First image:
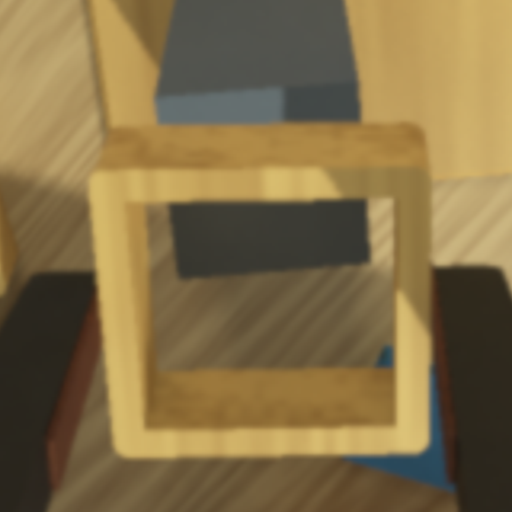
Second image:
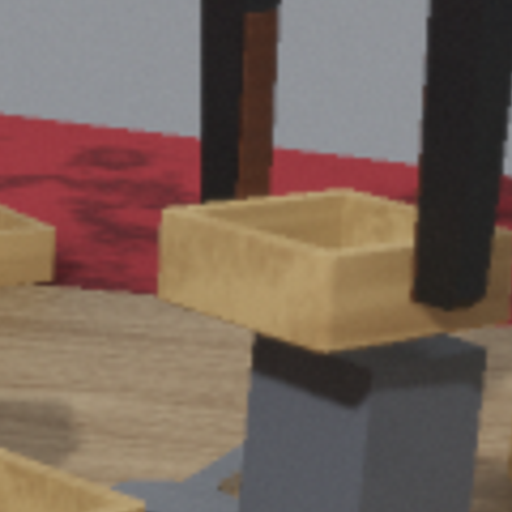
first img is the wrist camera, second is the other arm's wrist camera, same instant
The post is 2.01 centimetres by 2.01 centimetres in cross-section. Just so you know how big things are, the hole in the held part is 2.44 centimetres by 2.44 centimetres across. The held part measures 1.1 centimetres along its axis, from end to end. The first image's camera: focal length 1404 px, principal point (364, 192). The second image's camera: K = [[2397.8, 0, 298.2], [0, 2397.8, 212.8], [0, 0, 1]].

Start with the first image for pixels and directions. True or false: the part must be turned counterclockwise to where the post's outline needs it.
True
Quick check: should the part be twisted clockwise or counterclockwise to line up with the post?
counterclockwise
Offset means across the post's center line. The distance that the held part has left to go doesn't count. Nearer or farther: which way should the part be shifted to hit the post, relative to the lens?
Nearer
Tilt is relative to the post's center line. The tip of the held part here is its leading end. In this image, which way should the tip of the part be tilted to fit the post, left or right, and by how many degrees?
Left, 3 degrees
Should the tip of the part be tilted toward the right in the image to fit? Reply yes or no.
no
